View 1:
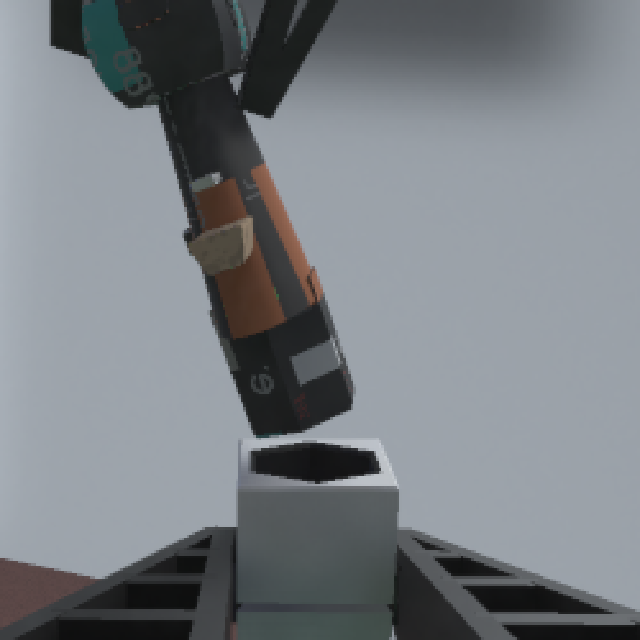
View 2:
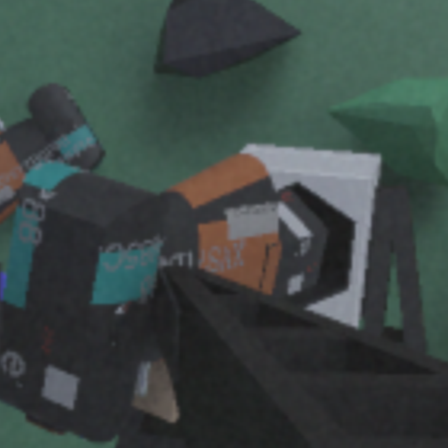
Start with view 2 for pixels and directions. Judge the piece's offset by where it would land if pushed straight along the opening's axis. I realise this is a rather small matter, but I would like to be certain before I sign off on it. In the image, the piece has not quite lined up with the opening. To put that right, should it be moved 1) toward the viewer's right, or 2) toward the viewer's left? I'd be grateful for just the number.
1
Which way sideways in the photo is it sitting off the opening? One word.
left
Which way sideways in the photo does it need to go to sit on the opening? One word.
right
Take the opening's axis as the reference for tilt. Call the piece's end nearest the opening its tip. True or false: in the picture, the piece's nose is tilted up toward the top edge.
False
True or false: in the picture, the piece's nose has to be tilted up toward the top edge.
True
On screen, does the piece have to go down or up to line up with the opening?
Down
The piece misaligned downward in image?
No
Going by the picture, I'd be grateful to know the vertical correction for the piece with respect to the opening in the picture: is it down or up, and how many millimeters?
Down, 2.2 mm
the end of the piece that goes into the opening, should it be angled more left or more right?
left
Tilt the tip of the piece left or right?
Left
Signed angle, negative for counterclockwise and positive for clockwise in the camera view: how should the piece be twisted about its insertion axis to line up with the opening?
-7.2°
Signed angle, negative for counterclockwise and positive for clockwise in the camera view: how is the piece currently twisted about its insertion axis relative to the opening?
7.2°
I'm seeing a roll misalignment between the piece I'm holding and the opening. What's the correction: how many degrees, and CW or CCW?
7.2° CCW
